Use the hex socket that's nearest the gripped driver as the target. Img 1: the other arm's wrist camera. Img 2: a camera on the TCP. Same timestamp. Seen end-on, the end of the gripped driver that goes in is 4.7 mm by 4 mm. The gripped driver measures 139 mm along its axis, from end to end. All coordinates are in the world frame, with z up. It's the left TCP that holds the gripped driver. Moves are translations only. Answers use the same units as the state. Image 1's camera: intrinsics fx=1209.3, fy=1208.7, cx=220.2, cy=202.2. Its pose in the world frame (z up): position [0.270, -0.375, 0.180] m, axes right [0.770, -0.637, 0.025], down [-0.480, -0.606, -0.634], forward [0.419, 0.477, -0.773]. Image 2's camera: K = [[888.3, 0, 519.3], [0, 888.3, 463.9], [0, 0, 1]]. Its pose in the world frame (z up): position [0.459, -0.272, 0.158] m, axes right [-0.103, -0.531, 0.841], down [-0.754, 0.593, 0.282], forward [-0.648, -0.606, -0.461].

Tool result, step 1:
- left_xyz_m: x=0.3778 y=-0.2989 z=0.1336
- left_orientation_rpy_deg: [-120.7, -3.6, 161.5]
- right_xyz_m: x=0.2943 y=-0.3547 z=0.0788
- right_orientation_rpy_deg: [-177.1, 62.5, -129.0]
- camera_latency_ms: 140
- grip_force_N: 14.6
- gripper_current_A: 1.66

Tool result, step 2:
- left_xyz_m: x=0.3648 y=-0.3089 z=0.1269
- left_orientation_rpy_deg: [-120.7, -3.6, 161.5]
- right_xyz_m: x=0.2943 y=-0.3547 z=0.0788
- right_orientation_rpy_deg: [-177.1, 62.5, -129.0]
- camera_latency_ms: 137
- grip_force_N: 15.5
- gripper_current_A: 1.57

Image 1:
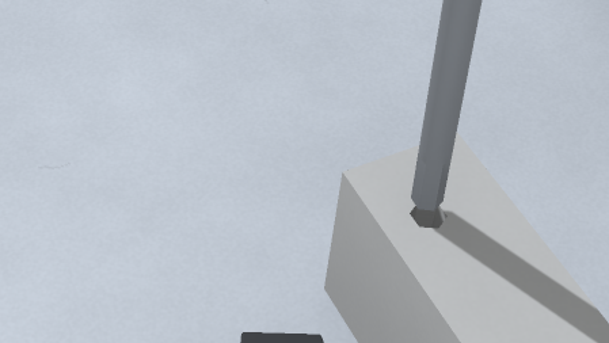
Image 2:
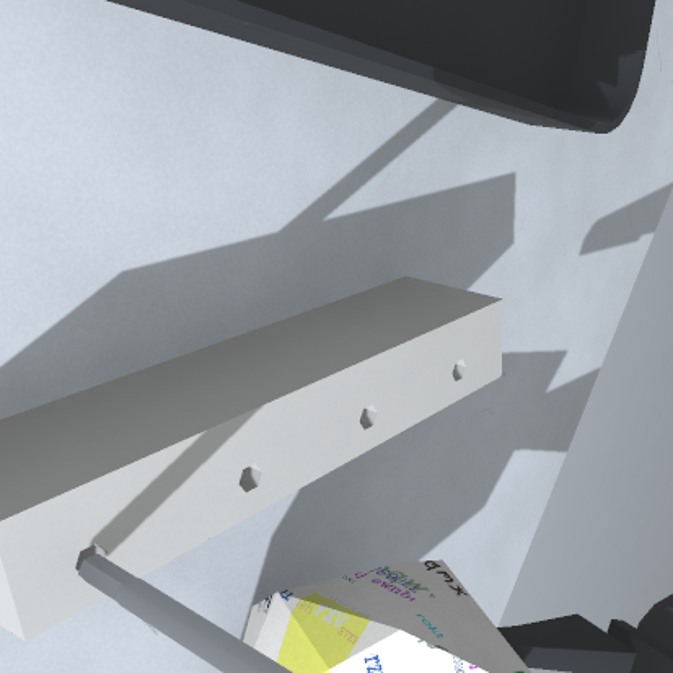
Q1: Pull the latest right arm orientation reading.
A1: [-177.1, 62.5, -129.0]

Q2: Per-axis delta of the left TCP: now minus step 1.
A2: x=-0.0130 y=-0.0100 z=-0.0067

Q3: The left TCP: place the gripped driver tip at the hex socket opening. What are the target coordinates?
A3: x=0.3644 y=-0.3101 z=0.1251
